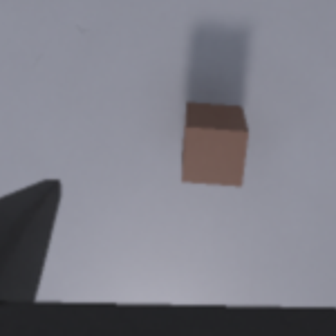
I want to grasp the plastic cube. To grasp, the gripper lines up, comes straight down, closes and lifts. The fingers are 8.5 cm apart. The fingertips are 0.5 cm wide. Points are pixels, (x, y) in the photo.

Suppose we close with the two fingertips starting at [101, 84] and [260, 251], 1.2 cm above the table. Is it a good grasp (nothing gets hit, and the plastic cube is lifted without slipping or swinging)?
No.
